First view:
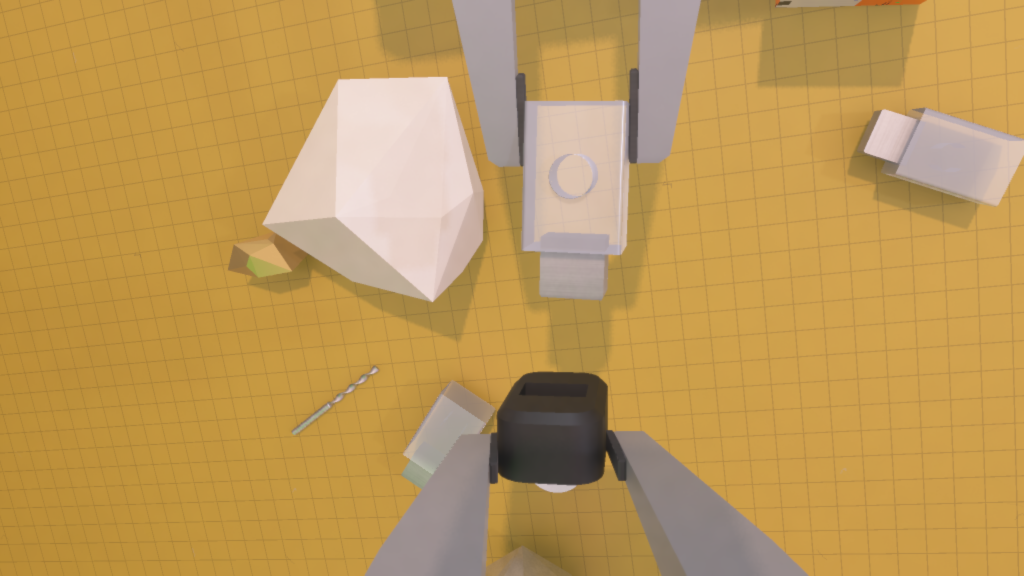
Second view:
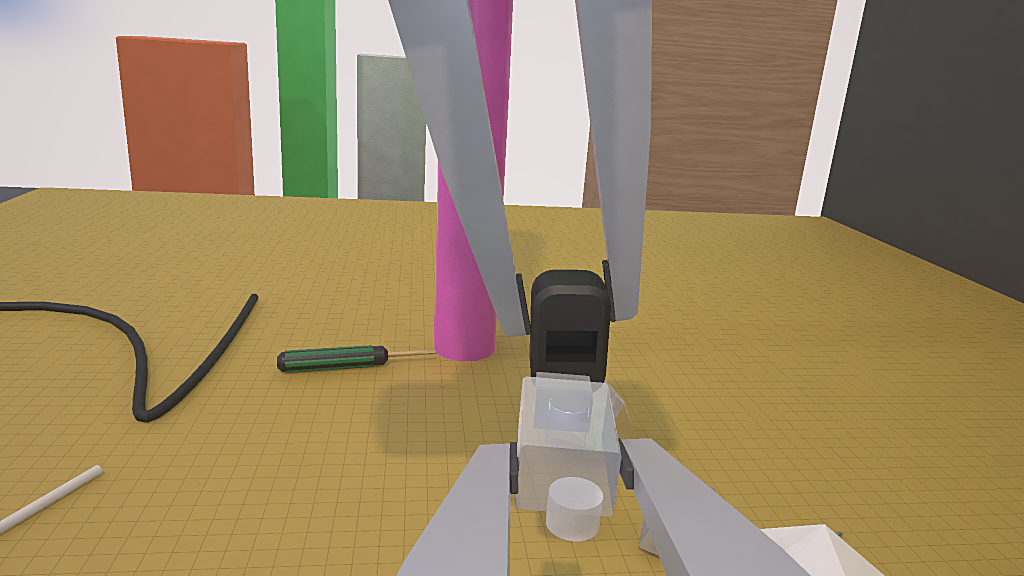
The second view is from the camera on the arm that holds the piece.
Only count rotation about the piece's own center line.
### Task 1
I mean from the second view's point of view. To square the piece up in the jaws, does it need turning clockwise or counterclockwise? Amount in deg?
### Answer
6.5° counterclockwise
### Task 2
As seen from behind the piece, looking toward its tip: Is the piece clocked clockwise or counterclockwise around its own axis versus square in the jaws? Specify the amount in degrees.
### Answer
6.5° clockwise
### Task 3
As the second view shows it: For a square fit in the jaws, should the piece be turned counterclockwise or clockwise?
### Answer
counterclockwise
